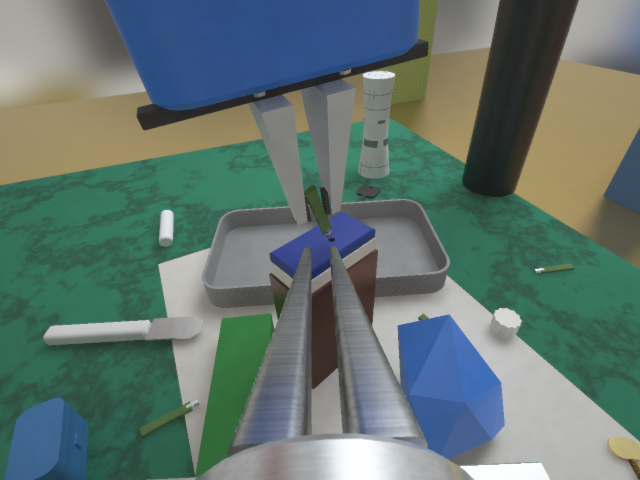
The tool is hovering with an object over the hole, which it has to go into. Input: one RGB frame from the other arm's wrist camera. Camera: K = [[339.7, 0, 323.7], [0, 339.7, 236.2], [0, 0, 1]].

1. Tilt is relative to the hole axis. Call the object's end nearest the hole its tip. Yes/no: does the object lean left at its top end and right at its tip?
yes
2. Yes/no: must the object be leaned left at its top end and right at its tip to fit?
no
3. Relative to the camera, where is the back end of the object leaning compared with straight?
Toward the camera
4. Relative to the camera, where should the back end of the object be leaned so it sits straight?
Away from the camera
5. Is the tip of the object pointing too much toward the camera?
No
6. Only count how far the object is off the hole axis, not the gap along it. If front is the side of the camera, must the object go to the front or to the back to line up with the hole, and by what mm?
To the back, 3.2 mm.
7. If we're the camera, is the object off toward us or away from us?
toward us
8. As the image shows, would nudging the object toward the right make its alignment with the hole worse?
No
